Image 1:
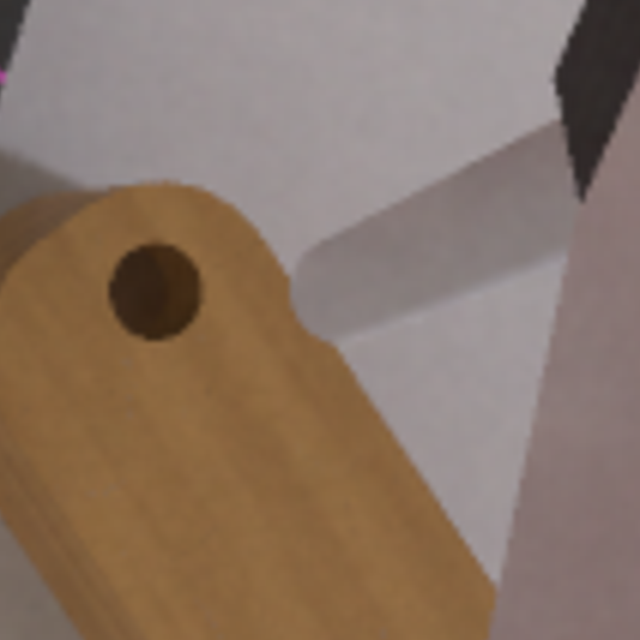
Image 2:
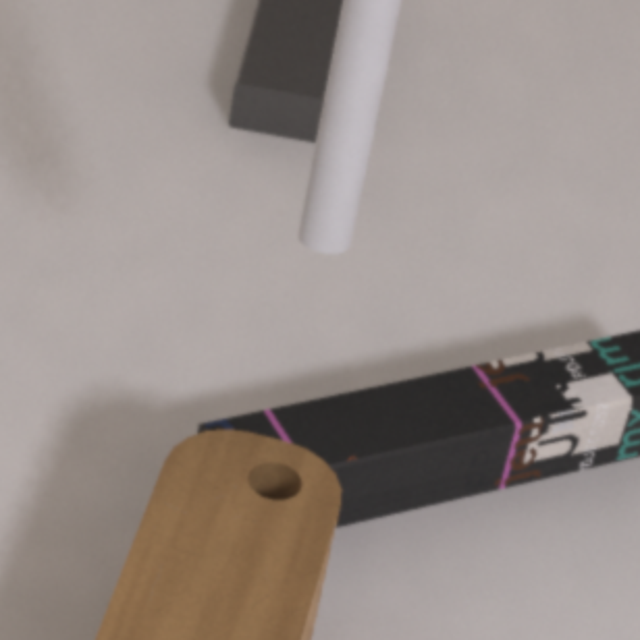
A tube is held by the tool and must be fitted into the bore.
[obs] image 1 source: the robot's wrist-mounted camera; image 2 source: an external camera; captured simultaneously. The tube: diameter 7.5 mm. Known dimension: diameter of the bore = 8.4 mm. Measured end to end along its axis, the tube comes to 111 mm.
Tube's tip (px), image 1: [340, 291]
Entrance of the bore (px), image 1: [156, 291]
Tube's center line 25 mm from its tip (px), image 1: [435, 248]
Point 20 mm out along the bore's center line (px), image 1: [223, 292]
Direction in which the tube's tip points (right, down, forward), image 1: [-0.21, 0.31, 0.93]
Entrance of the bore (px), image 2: [274, 481]
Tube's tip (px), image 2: [324, 240]
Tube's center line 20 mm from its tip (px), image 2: [349, 111]
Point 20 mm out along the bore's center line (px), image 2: [293, 383]
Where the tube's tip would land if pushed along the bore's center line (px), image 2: [278, 482]
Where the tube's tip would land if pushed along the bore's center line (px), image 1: [162, 288]

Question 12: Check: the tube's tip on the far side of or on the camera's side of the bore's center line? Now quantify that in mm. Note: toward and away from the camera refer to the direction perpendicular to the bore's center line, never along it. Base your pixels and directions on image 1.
1 mm to the far side

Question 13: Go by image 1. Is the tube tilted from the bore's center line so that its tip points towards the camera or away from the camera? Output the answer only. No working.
Away

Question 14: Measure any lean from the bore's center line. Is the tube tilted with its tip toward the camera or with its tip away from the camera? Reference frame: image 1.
It's tilted 5° with its tip away from the camera.

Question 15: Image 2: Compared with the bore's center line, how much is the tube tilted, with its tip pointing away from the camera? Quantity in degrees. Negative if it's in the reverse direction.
-8
